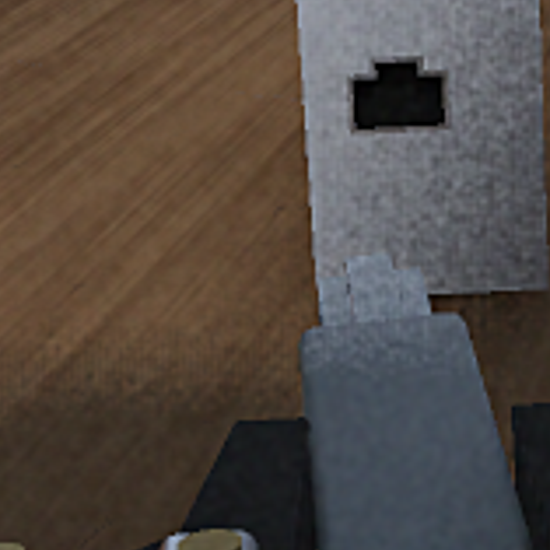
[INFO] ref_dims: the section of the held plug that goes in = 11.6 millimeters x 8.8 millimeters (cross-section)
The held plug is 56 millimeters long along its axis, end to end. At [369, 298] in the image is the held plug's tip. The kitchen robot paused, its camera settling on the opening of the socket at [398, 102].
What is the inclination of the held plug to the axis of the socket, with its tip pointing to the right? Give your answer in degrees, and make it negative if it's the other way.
-5
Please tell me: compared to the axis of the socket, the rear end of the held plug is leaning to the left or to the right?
right
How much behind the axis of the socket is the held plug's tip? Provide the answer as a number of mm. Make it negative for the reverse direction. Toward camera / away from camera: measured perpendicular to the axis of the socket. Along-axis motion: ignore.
6.3
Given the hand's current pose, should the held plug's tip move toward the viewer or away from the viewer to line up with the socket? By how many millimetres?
6.3 mm toward
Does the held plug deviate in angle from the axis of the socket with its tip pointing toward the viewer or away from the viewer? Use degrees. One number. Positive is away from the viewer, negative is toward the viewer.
0
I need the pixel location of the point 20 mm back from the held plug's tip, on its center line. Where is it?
[390, 404]
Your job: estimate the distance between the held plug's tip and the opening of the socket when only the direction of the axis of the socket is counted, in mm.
39.3
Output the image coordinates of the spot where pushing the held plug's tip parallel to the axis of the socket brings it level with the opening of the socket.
[367, 146]
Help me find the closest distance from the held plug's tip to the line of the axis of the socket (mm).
7.8
